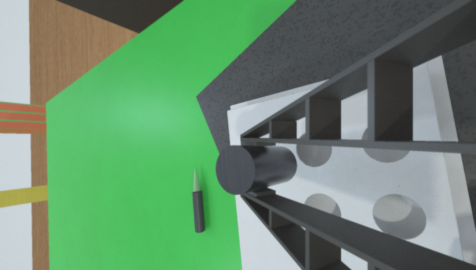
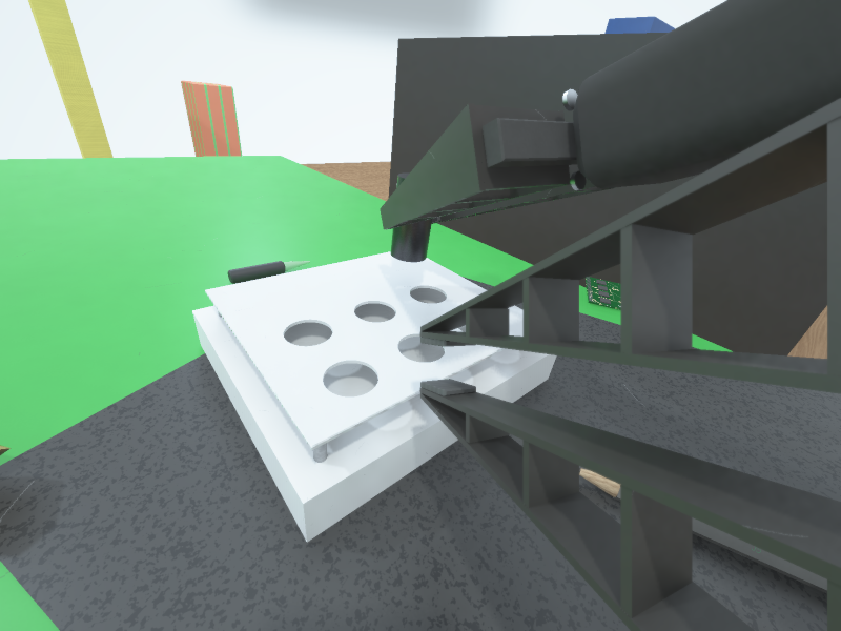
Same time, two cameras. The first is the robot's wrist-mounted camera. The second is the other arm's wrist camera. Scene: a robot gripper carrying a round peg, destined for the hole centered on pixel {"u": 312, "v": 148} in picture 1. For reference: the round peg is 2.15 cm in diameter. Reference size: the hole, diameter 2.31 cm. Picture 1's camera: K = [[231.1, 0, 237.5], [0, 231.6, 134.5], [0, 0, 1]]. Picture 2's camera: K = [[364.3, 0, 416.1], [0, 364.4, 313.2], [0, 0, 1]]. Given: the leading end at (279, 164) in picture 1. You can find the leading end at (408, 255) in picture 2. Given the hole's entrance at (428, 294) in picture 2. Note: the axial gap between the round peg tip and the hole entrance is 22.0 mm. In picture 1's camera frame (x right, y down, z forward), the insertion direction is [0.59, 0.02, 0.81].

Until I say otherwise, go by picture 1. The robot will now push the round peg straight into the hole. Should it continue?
Not yet. Move the round peg 7 mm up in the image and 14 mm toward the camera. Then push it straight in.
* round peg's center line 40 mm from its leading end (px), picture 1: (239, 169)
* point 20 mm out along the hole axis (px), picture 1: (301, 149)
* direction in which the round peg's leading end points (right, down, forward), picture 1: [0.59, 0.05, 0.80]
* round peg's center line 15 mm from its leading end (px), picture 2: (411, 230)
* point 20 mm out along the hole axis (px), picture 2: (432, 264)
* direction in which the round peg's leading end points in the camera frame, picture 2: [-0.12, 0.86, 0.50]
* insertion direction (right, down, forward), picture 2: [-0.10, 0.85, 0.52]
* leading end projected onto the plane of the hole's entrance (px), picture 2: (405, 287)
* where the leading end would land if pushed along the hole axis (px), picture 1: (294, 161)

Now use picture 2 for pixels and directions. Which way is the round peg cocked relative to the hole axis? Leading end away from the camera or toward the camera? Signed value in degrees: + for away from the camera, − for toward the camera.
-1
